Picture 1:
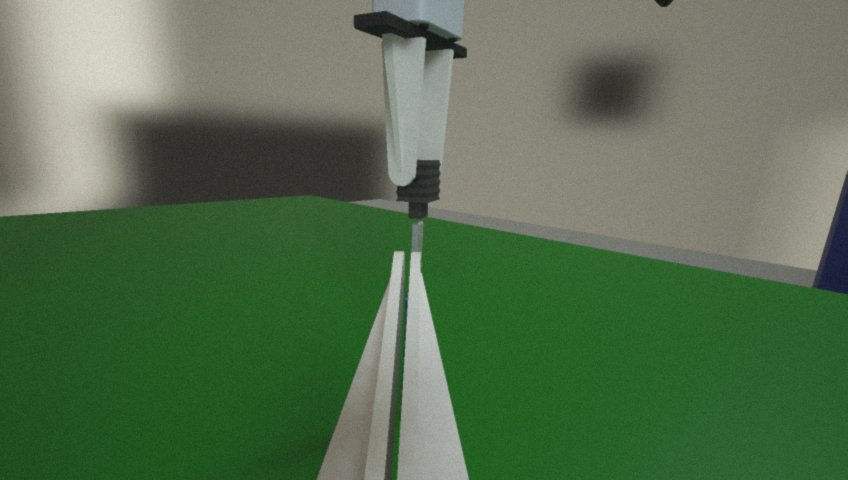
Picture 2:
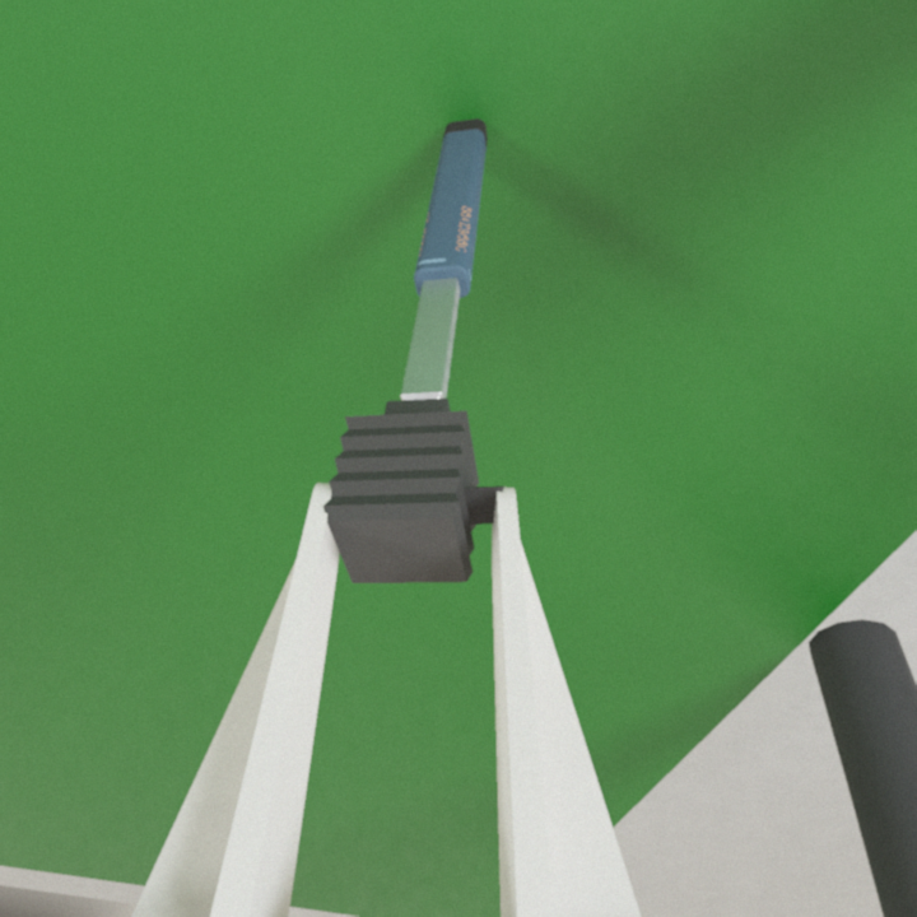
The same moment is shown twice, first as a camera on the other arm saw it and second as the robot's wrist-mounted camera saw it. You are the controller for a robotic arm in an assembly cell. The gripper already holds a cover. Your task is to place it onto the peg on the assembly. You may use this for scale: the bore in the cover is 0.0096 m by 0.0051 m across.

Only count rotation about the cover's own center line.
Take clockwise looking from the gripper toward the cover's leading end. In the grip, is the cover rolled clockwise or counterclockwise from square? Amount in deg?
Counterclockwise, 9°
